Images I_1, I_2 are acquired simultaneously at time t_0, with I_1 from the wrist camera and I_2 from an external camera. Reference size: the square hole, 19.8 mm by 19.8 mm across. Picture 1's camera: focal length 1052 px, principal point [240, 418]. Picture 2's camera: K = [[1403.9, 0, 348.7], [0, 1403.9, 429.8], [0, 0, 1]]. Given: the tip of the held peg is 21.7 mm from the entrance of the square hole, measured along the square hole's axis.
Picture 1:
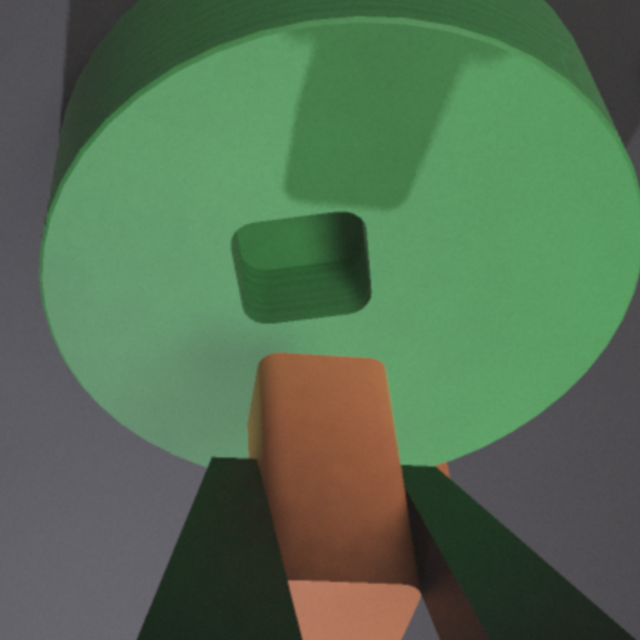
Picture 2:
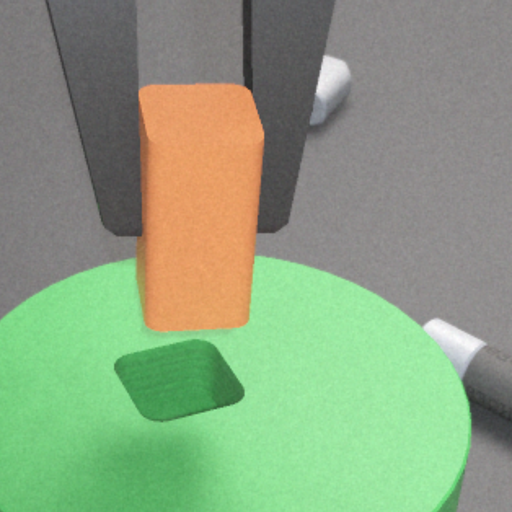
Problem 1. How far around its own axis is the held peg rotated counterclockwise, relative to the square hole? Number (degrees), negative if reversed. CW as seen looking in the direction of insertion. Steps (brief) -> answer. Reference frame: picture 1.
Across its tip, its midline runs from [252, 395] to [376, 402]
Matched to the square hole, that would run from [252, 406] to [377, 391]
So it's rolled about 15° clockwise
Answer: -15

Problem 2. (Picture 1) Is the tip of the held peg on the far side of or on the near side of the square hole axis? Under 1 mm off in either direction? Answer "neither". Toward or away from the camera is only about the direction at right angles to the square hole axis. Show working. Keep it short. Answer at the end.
Picture 1: tip at [314, 398], square hole at [302, 270]
Picture 2: tip at [192, 296], square hole at [179, 379]
Let g be the gap along the axis, d the offset away from picture 1's camera, and s the offset to the right in picture 1
s ≈ 0.1 mm
In picture 1 it looks 17.6 mm out along the axis: 0.64 g + 0.76 d = 17.6
In picture 2 it looks 13.8 mm out along the axis: 0.77 g - 0.6 d + 0.23 s = 13.8
Solving: g = 21.7 mm, d = 4.9 mm
Answer: far side

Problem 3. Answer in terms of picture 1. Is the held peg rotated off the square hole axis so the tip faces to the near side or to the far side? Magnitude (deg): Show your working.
Tip at [314, 398]
30 mm back along its center line: [332, 586]
If it were straight, that would be at [331, 582]
The difference has a component of 4.0 px to the far side
At about 4.61 px/mm, that's 4.0 / 4.61 = 0.9 mm
Its tail end leans asin(0.9 / 30) = 2° that way, so its tip points to the near side
Answer: near side, 2°
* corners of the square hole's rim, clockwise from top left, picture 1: [226, 226], [365, 207], [373, 311], [246, 326]
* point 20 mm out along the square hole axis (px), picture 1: [311, 365]
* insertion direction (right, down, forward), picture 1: [-0.02, -0.74, 0.67]
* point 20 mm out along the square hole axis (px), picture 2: [181, 288]
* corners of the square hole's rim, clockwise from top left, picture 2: [107, 358], [208, 335], [252, 399], [147, 426]
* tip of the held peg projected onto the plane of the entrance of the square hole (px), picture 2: [189, 395]
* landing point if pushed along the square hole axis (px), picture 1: [305, 294]
